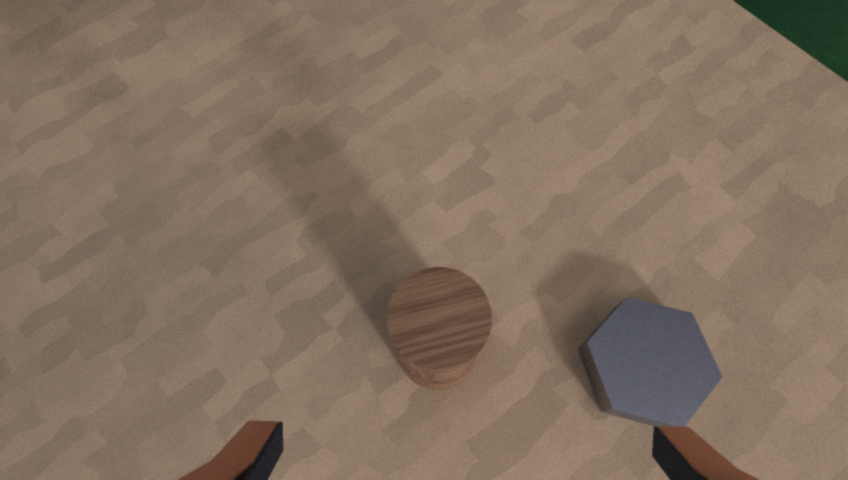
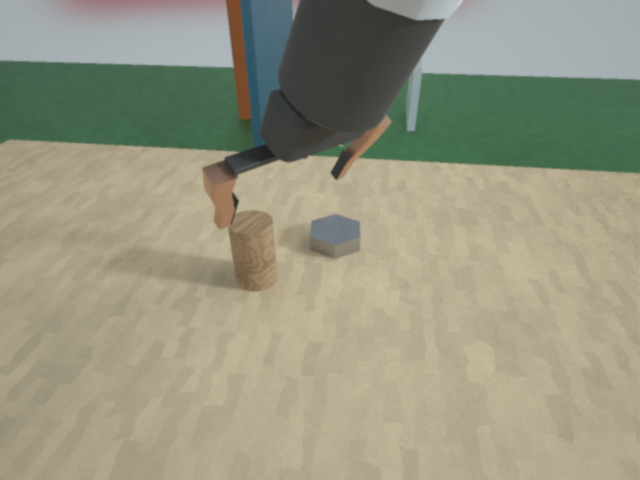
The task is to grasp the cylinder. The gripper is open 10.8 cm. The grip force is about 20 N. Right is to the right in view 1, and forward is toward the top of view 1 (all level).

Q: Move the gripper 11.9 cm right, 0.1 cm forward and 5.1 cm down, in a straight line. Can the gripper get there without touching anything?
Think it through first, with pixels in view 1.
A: Path of the gripper's tip: [466, 438] to [772, 440]
Height above the table: 11.2 cm to 6.1 cm
Nothing is in the way.
Answer: Yes

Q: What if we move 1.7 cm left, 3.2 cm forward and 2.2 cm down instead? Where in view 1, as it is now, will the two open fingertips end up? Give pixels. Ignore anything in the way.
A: [259, 340] and [564, 344]

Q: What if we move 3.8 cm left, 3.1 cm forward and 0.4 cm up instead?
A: [169, 330] and [516, 334]

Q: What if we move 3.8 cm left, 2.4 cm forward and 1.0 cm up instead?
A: [154, 346] and [521, 350]
